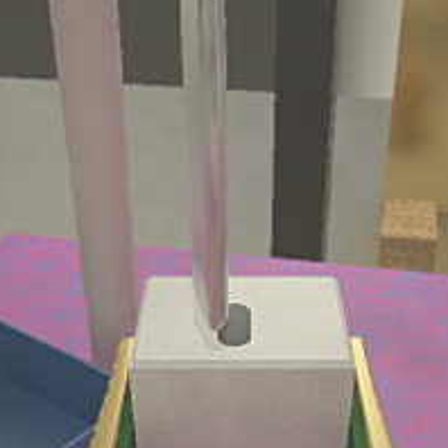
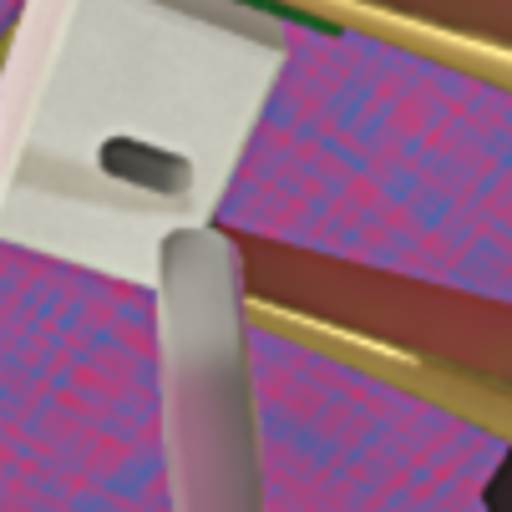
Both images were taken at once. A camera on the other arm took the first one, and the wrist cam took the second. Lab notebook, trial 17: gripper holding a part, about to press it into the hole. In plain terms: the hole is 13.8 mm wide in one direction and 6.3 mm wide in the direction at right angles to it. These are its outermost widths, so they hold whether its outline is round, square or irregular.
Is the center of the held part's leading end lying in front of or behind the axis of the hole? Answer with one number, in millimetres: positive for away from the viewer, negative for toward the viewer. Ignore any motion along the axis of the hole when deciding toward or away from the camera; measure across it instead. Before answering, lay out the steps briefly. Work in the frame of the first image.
The first image: leading end at x=211, y=319, hole at x=234, y=324
The second image: leading end at x=195, y=235, hole at x=147, y=166
Let g be the gap along the axis, d the offset away from the first image's camera, and s the offset to the right in the first image
s ≈ -4.2 mm
In the first image it looks 0.8 mm out along the axis: 0.81 g + 0.59 d + 0.01 s = 0.8
In the second image it looks 6.0 mm across the axis (right is positive): -0.93 d + 0.37 s = 6.0
Solving: g = 7.0 mm, d = -8.1 mm
So: -8.1
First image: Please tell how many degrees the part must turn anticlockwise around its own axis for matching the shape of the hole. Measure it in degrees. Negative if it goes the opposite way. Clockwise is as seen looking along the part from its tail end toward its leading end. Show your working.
Across its leading end, its midline runs from x=204, y=321 to x=217, y=318
Matched to the hole, that would run from x=204, y=319 to x=217, y=319
So it's rolled about 19° anticlockwise
So: -19
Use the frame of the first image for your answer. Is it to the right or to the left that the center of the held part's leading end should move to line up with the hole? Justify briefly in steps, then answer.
Leading end at x=211, y=319, hole at x=234, y=324
Gap along the axis ≈ 7.0 mm
Pushed straight in, it lands at x=212, y=351
Its miss has a component of 22.9 px to the left
Scale that way ≈ 5.49 px/mm
Offset = 22.9 / 5.49 = 4.2 mm
So: Right
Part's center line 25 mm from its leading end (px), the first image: x=207, y=187
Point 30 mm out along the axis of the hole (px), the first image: x=233, y=176
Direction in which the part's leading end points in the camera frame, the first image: [0.00, 0.83, 0.55]
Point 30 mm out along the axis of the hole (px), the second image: x=152, y=284
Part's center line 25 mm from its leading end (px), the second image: x=204, y=339
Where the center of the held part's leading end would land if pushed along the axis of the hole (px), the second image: x=192, y=210
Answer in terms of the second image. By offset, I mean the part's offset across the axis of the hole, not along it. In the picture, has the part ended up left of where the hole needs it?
No
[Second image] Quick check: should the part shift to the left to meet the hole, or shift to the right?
It should shift to the left.
